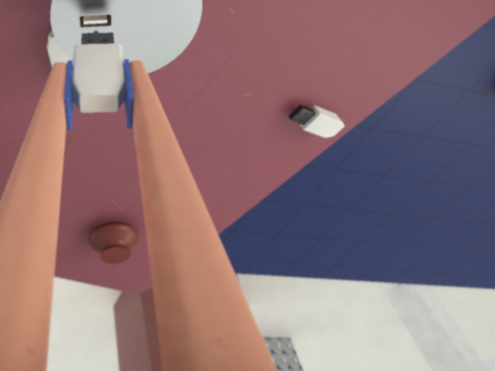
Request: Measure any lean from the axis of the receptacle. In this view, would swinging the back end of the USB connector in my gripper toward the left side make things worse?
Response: Yes
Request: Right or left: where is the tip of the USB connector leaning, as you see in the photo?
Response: right
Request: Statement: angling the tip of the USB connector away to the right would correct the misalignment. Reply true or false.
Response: false
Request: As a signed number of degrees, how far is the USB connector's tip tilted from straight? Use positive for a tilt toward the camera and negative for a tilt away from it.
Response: -1.5°
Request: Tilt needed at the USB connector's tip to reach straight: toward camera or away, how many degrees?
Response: Toward, 1.5°
